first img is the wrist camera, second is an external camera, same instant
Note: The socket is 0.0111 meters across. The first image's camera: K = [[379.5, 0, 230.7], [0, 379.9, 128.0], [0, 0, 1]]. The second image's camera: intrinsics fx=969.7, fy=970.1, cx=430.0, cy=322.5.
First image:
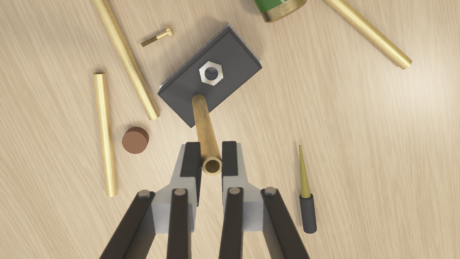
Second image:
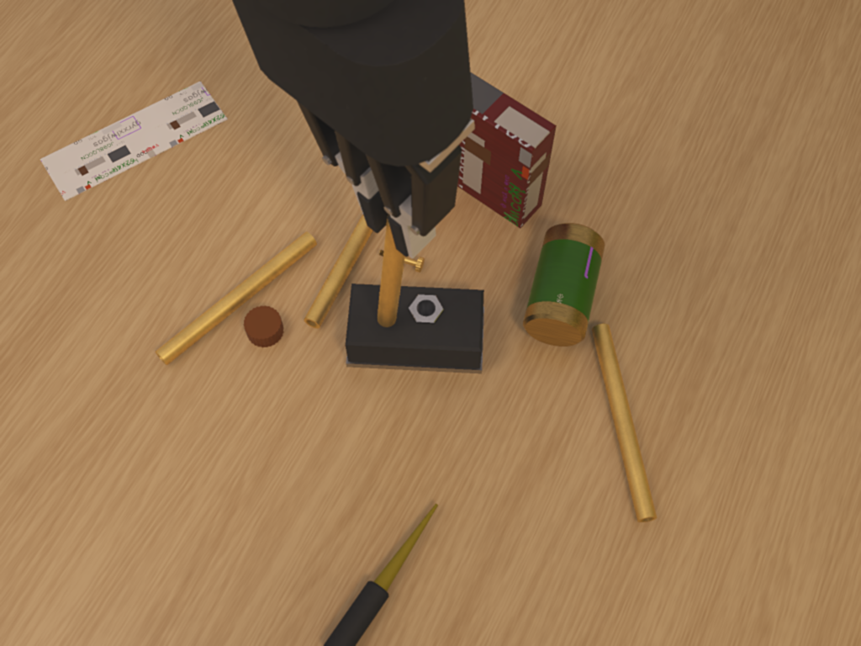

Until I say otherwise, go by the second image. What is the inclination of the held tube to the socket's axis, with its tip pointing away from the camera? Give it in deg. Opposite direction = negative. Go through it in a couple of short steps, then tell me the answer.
If it were straight, the held tube would be seen about 27° from end-on
It's seen about 23° from end-on
Its back end leans 27 - 23 = 4° closer to the camera, so its tip points farther from the camera
So: 4
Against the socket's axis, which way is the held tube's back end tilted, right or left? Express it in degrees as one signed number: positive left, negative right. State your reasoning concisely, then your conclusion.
Tip at x=386, y=318
50 mm back along its center line: x=391, y=282
If it were straight, that would be at x=382, y=275
The difference has a component of 7.9 px right
At about 1.9 px/mm, that's 7.9 / 1.9 = 4.2 mm
Its back end leans asin(4.2 / 50) = 5° that way, so its tip points left
So: -5
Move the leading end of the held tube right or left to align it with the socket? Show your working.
Tip at x=386, y=318, socket at x=426, y=308
Gap along the axis ≈ 2.7 mm
Pushed straight in, it lands at x=386, y=320
Its miss has a component of 39.8 px left
Scale that way ≈ 1.73 px/mm
Offset = 39.8 / 1.73 = 23.0 mm
So: right
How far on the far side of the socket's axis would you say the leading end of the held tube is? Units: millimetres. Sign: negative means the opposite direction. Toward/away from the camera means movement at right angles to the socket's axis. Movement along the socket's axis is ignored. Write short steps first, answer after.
The second image: tip at x=386, y=318, socket at x=426, y=308
The first image: tip at x=198, y=100, socket at x=211, y=73
Let g be the gap along the axis, d the offset away from the second image's camera, and s the offset to the right in the second image
s ≈ -23.0 mm
In the second image it looks -5.8 mm out along the axis: 0.46 g + 0.89 d + 0.04 s = -5.8
In the first image it looks 22.8 mm out along the axis: 0.22 g - 0.57 d - 0.79 s = 22.8
Solving: g = 2.9 mm, d = -7.0 mm
So: -7.0
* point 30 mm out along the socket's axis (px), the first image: x=210, y=83
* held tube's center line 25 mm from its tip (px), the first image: x=200, y=110
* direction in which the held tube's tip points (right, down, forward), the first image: [-0.14, -0.35, 0.93]
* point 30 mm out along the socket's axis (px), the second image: x=425, y=282
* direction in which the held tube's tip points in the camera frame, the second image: [-0.09, 0.38, 0.92]
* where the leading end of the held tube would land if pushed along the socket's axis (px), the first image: x=198, y=100
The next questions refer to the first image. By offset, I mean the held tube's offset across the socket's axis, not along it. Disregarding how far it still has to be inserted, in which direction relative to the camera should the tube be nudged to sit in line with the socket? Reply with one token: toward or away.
toward
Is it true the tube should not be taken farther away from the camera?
Yes
